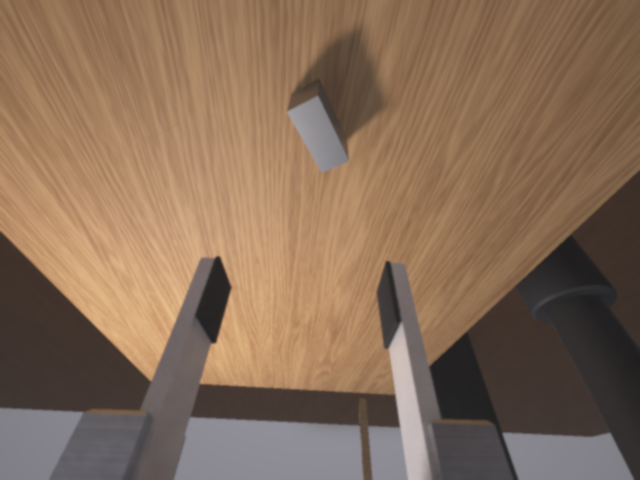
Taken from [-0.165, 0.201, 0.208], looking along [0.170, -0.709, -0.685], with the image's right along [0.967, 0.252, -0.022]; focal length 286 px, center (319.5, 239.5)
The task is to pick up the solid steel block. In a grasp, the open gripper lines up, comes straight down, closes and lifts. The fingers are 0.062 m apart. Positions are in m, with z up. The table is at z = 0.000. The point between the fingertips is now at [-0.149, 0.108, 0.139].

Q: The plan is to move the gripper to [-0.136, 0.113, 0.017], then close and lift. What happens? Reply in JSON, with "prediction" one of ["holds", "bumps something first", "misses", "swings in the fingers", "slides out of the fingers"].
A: {"prediction": "holds"}

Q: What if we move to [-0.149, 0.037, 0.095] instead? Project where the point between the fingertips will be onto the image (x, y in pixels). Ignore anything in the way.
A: [285, 282]

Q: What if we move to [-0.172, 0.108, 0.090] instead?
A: [267, 188]
